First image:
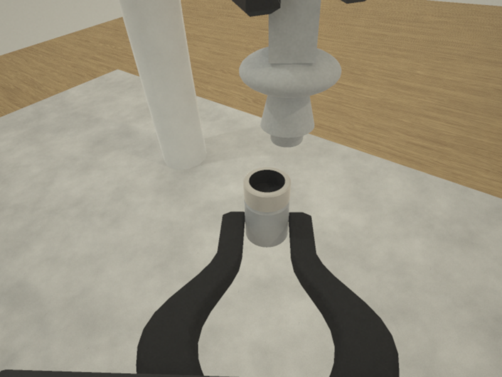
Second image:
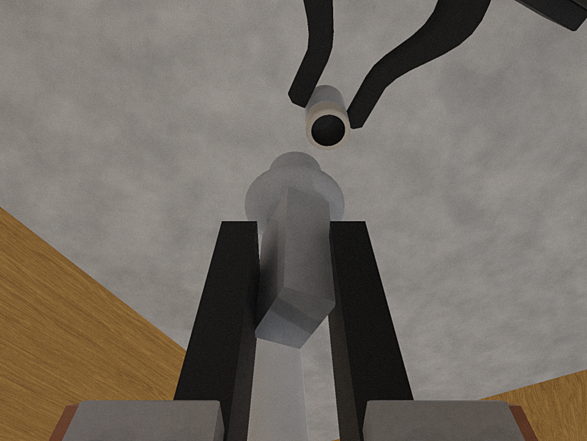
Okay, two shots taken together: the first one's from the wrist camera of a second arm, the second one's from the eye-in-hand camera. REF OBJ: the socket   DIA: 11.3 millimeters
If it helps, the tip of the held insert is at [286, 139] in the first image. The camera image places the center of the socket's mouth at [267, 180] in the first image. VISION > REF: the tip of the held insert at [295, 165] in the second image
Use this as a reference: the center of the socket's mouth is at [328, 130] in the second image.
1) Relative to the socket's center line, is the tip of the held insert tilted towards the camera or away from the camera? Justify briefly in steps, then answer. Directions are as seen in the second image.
Tip at [295, 165]
50 mm back along its center line: [293, 279]
If it were straight, that would be at [296, 274]
The difference has a component of 5.8 px away from the camera
At about 3.03 px/mm, that's 5.8 / 3.03 = 1.9 mm
Its tail end leans asin(1.9 / 50) = 2° that way, so its tip points towards the camera
Answer: Towards

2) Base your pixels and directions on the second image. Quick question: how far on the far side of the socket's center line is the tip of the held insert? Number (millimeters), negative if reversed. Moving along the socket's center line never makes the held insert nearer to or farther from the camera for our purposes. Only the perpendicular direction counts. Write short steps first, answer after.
The second image: tip at [295, 165], socket at [328, 130]
The first image: tip at [286, 139], socket at [267, 180]
Let g be the gap along the axis, d the offset away from the second image's camera, and s the offset to the right in the second image
s ≈ -11.7 mm
In the second image it looks 9.1 mm out along the axis: 0.43 g + 0.9 d + 0.09 s = 9.1
In the first image it looks 13.3 mm out along the axis: 0.78 g + 0.55 d - 0.31 s = 13.3
Solving: g = 6.7 mm, d = 8.1 mm
Answer: 8.1

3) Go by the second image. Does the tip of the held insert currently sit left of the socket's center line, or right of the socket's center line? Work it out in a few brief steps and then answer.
Tip at [295, 165], socket at [328, 130]
Gap along the axis ≈ 6.8 mm
Pushed straight in, it lands at [295, 155]
Its miss has a component of 34.7 px left
Scale that way ≈ 2.97 px/mm
Offset = 34.7 / 2.97 = 11.7 mm
Answer: Left

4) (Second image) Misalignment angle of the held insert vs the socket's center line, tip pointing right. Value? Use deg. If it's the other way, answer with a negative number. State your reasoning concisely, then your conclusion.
Tip at [295, 165]
50 mm back along its center line: [293, 279]
If it were straight, that would be at [296, 274]
The difference has a component of 3.7 px left
At about 4.27 px/mm, that's 3.7 / 4.27 = 0.9 mm
Its tail end leans asin(0.9 / 50) = 1° that way, so its tip points right
Answer: 1
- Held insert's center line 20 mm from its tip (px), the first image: [289, 78]
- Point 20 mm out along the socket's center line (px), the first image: [267, 123]
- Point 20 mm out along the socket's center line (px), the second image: [332, 160]
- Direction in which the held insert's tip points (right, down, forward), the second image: [0.01, -0.64, 0.77]
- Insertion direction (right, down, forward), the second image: [0.00, -0.61, 0.79]
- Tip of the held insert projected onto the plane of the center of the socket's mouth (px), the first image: [285, 156]
